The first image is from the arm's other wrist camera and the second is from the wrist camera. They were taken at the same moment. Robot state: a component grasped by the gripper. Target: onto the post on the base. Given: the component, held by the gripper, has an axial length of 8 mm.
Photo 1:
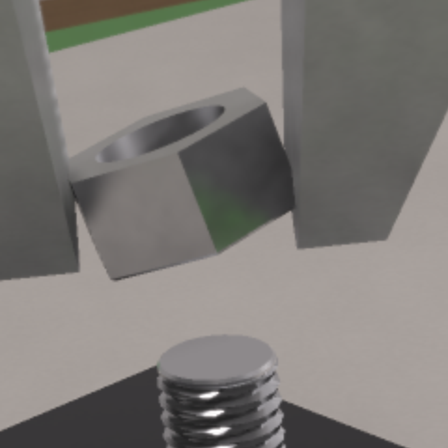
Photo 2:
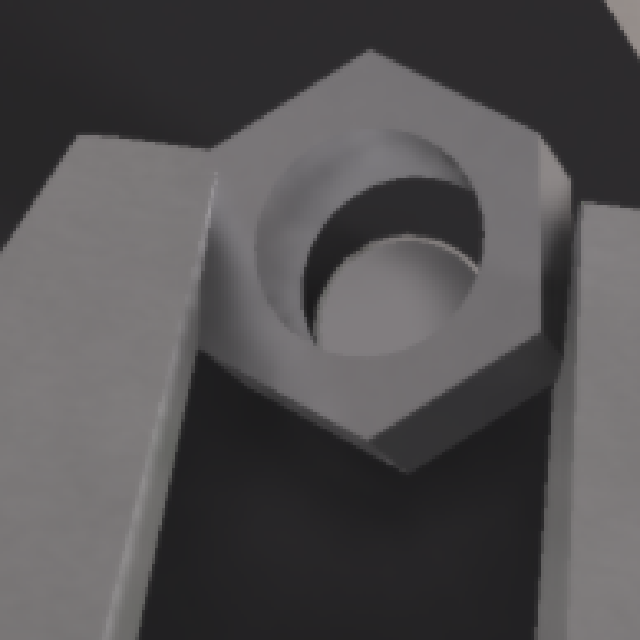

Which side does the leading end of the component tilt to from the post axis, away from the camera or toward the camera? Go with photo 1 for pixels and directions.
Toward
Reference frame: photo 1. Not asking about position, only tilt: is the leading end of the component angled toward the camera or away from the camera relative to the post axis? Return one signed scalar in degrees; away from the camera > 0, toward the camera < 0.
-5
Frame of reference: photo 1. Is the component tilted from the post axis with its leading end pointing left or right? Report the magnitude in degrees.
Right, 15 degrees
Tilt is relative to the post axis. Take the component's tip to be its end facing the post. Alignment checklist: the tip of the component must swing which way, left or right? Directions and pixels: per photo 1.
left
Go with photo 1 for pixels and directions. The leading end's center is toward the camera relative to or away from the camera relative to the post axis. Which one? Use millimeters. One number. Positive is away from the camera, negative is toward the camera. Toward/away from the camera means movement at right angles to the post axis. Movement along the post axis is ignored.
1
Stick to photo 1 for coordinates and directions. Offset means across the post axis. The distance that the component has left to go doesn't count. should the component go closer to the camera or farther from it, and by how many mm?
closer to the camera, 1 mm
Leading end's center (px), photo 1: (198, 231)
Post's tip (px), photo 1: (215, 356)
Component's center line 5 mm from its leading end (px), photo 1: (175, 174)
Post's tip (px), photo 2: (408, 328)
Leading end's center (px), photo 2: (409, 285)
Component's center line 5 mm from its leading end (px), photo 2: (386, 259)
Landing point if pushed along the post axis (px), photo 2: (404, 311)
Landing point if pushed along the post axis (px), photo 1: (211, 353)
